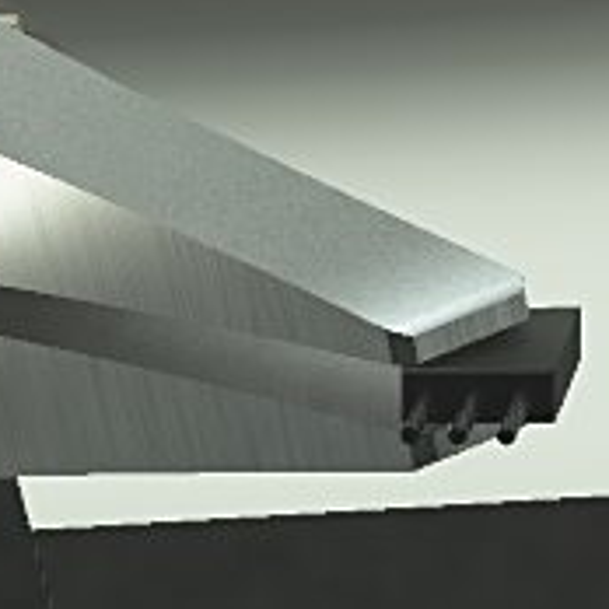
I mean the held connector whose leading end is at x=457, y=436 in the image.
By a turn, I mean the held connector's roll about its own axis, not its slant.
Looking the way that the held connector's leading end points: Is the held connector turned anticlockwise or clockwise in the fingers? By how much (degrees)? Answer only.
10 degrees anticlockwise
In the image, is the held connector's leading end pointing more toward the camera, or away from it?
toward
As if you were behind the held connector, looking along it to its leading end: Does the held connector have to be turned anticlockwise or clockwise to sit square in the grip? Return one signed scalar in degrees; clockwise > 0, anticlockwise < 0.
10
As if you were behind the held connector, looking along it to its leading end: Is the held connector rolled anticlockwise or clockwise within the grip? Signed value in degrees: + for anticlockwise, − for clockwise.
10
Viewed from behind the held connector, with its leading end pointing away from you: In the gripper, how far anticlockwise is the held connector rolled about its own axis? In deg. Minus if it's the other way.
10
